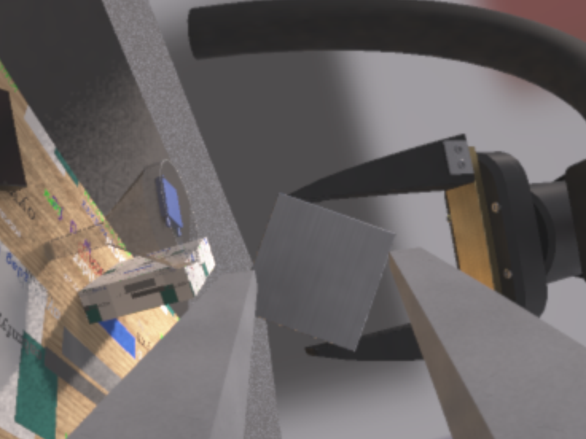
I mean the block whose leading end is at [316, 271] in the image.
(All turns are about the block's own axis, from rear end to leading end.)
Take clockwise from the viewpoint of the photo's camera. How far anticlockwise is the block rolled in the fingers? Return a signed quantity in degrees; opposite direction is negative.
-29
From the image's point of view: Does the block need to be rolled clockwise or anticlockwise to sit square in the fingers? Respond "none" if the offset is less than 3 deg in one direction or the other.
anticlockwise
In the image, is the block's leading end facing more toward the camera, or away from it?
toward
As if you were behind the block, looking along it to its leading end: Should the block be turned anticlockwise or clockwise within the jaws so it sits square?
clockwise
